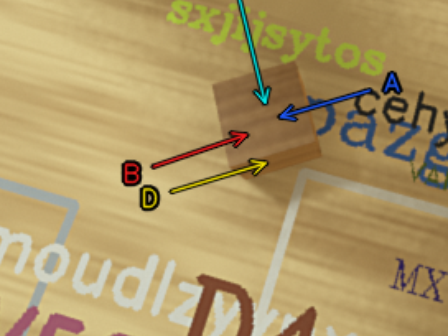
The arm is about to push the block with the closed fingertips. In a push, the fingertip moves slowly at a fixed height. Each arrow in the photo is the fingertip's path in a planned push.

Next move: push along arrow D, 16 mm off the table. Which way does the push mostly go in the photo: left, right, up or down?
right

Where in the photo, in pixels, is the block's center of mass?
[269, 122]

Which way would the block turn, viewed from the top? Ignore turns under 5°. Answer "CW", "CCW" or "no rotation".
CCW
